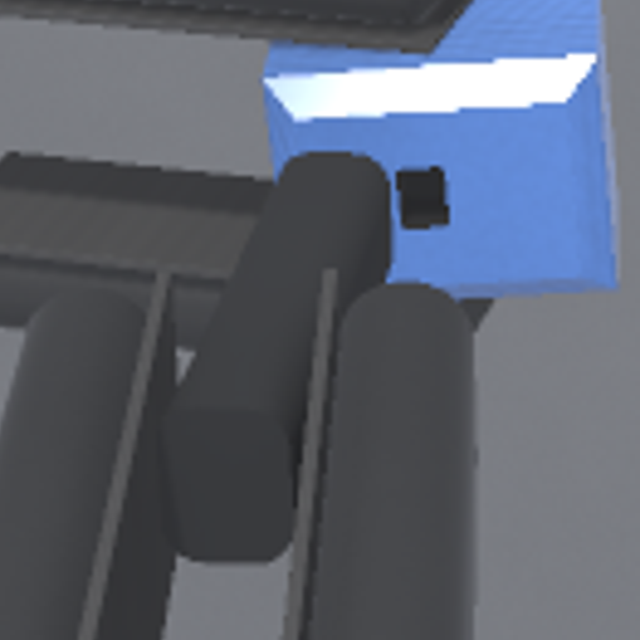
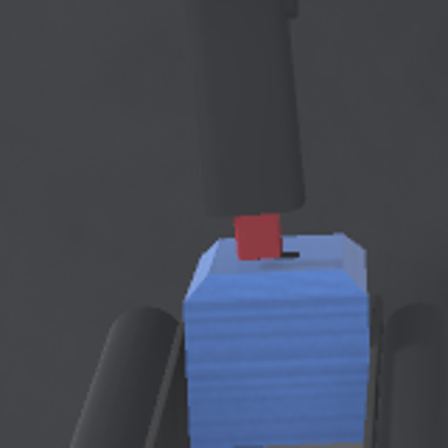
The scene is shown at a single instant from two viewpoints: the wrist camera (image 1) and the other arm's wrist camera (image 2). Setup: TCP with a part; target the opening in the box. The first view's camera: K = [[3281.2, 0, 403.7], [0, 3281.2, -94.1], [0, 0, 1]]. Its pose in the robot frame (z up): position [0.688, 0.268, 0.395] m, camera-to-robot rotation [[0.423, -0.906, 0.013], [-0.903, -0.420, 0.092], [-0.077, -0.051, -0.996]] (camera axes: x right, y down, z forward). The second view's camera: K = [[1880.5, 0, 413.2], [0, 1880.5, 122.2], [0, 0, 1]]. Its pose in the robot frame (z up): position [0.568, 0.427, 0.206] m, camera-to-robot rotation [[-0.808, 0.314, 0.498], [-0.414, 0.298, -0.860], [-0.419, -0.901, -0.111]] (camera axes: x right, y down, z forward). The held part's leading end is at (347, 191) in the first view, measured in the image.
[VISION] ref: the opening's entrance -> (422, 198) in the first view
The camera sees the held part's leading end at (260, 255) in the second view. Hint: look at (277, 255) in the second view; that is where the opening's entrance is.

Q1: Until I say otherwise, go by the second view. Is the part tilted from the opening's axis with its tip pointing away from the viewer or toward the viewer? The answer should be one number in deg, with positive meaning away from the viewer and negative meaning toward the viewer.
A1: 4
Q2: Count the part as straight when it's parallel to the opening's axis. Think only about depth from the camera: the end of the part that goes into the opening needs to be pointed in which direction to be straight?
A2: Toward the camera
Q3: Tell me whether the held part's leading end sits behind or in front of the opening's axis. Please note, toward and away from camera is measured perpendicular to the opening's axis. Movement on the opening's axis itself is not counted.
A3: In front
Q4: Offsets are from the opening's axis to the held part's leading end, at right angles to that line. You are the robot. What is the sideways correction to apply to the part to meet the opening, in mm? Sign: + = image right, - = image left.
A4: +1.6 mm
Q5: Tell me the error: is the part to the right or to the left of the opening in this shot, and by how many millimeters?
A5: To the left, 1.6 millimeters
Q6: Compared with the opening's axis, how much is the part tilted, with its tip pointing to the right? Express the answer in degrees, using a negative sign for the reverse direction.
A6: 3
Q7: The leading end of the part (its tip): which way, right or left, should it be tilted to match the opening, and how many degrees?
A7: Left, 3°
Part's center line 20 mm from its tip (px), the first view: (294, 318)
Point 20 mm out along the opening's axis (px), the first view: (403, 339)
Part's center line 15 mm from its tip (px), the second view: (245, 100)
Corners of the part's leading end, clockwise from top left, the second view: (240, 252), (283, 249), (280, 258), (237, 261)
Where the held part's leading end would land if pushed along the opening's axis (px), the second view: (261, 266)
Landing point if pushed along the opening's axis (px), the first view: (348, 184)
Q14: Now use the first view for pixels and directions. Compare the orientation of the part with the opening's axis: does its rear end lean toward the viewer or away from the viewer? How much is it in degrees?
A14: 2 degrees toward
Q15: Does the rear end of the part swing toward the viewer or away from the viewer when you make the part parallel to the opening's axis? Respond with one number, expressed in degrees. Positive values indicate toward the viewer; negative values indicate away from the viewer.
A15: -2
